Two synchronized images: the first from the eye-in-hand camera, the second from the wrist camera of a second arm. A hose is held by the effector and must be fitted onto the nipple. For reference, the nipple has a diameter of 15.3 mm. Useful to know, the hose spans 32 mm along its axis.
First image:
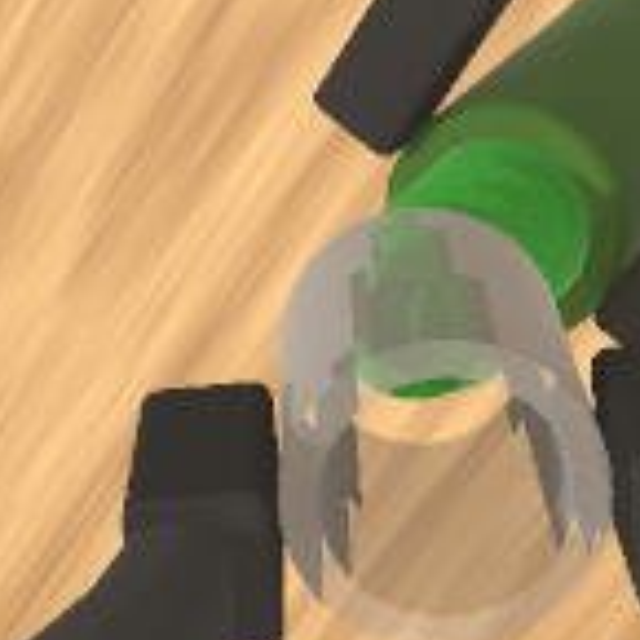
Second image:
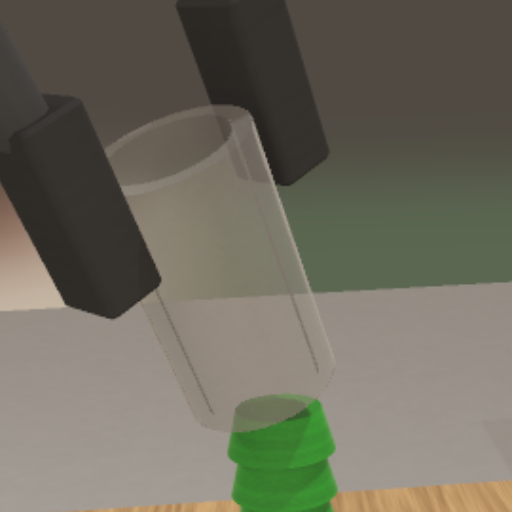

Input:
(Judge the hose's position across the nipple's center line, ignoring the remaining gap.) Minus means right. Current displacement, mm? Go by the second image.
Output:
1.9 mm
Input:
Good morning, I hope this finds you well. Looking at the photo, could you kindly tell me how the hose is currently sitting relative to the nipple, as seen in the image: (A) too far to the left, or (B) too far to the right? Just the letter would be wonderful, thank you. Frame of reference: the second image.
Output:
A
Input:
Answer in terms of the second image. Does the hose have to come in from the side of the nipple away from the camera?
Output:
No
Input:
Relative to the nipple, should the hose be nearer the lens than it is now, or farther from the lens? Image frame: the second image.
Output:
Farther
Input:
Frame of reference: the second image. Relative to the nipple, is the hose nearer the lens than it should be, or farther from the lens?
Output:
Nearer
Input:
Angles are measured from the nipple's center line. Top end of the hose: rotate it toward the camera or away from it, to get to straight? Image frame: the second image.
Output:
Away
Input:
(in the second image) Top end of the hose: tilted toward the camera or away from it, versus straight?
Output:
Toward
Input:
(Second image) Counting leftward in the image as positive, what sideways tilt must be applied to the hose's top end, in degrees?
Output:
-15°
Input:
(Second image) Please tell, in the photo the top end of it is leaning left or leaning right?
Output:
left
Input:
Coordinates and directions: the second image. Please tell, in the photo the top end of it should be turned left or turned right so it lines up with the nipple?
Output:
right
